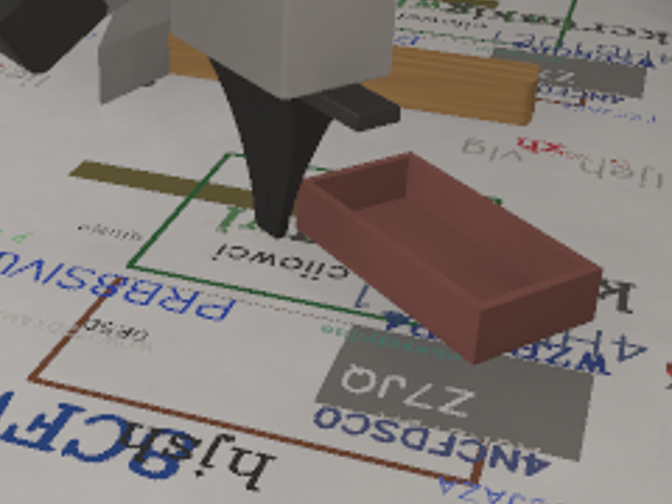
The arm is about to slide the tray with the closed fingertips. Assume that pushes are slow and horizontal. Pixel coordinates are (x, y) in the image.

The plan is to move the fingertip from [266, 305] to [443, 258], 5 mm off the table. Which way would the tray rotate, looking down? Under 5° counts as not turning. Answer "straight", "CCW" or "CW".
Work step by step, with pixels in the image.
In the image, it goes mostly right.
The center of mass is at [437, 254]. Projected to the push's height, it's at [437, 260].
The push's line passes through the center of mass.
Pushing right, through the center of mass, slides it with almost no turn.
Answer: straight
